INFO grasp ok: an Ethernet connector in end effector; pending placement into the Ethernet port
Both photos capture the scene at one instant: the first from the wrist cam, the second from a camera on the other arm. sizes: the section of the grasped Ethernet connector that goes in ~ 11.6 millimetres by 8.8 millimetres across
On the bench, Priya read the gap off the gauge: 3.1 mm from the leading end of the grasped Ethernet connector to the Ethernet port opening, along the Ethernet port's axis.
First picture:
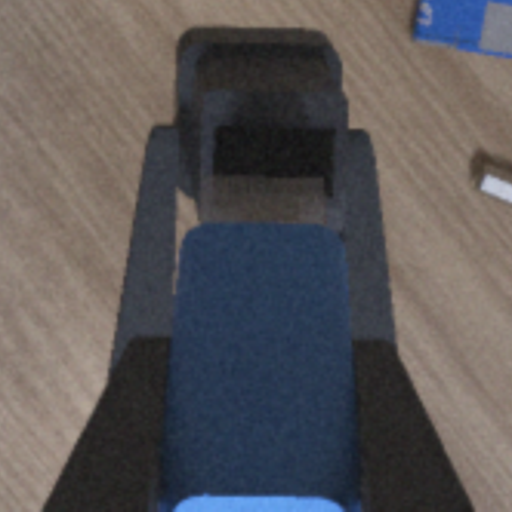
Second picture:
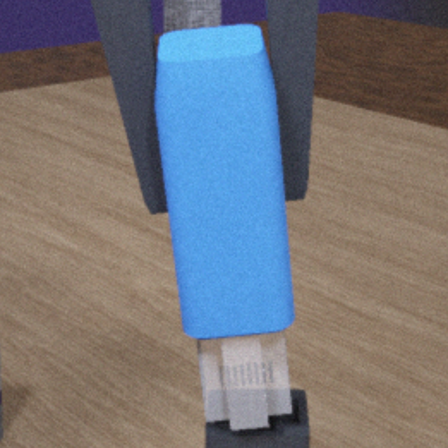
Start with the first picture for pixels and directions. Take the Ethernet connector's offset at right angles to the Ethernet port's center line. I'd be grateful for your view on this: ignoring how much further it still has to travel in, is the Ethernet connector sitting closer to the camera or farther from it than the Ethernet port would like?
farther
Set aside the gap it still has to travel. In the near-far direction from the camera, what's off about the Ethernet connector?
It's too far from the camera.
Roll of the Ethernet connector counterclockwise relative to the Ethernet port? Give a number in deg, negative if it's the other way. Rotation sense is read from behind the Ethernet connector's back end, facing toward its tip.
2
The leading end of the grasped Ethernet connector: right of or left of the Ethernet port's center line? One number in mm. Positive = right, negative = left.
-2.4
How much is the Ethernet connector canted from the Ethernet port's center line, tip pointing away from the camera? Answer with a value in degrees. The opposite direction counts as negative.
-9
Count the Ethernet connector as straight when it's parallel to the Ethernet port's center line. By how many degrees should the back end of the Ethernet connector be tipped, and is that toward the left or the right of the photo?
9°, toward the right.
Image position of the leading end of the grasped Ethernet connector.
(262, 207)
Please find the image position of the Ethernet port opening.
(273, 161)
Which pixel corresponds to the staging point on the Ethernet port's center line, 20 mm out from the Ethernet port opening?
(295, 221)
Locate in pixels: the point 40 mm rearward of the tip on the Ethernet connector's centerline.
(259, 459)
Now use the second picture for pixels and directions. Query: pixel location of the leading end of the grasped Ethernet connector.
(248, 403)
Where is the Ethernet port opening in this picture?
(257, 411)
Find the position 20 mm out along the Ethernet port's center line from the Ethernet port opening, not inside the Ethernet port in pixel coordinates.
(257, 274)
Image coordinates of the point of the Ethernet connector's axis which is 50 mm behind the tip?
(212, 63)
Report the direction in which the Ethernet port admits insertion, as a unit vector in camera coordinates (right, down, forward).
[0.00, 0.99, 0.13]
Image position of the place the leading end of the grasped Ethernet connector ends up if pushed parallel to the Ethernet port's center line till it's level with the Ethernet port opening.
(248, 424)
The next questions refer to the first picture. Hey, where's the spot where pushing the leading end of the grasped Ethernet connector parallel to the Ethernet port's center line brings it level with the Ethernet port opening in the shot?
(259, 198)
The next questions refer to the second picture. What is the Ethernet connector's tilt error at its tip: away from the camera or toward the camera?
The tip is off by 11° away from the camera.
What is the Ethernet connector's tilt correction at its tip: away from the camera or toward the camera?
The tip needs 11° toward the camera.
